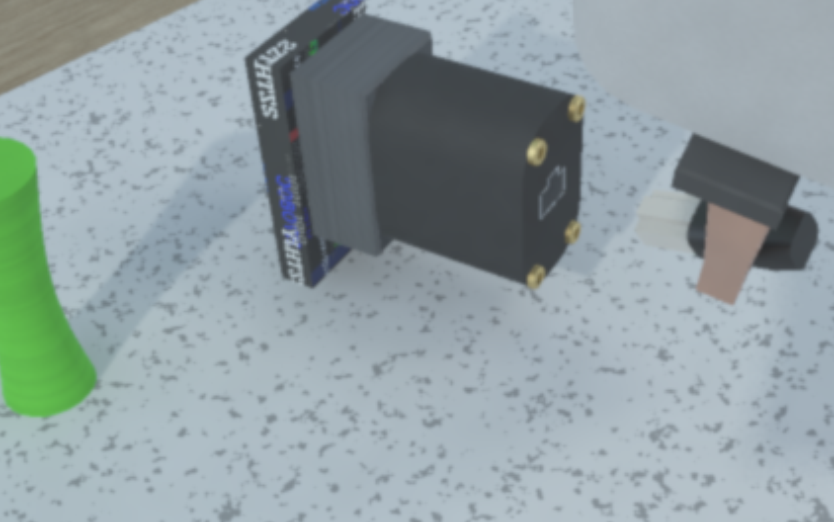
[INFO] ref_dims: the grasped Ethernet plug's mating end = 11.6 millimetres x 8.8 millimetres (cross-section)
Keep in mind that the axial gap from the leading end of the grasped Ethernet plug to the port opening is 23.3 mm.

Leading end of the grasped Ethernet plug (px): [648, 217]
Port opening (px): [552, 192]
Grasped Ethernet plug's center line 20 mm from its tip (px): [722, 228]
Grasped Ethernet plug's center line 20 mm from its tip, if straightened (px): [727, 242]
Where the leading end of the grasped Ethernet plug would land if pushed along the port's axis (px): [561, 190]

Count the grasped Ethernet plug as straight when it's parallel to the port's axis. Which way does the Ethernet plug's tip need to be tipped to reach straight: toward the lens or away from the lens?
Toward the lens, by 16°.

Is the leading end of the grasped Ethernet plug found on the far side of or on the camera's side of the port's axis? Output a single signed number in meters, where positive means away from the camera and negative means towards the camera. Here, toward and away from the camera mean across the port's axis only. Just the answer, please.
0.0050

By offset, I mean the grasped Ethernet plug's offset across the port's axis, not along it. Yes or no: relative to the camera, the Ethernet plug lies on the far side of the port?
Yes

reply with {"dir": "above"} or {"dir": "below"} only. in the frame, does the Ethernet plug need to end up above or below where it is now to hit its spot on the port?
{"dir": "below"}

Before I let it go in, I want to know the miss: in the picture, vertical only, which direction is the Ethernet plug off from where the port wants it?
Up

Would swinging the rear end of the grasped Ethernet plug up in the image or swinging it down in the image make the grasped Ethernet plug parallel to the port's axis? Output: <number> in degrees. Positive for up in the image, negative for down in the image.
-7

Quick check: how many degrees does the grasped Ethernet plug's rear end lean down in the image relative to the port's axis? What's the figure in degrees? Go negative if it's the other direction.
-7

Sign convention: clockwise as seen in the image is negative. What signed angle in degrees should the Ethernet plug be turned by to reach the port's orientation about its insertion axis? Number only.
-26
